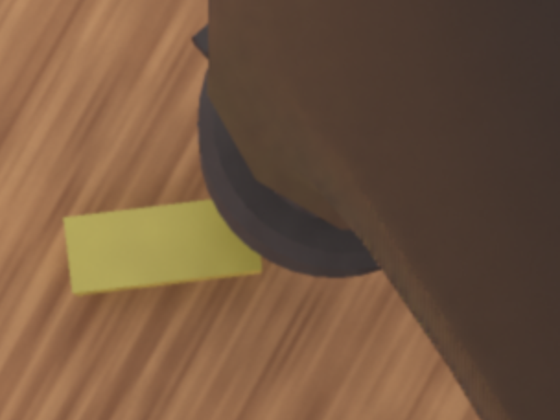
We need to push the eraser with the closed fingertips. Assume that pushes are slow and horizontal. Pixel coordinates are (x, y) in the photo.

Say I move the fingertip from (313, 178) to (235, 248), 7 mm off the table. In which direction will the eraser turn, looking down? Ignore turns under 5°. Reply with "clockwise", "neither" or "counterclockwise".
clockwise
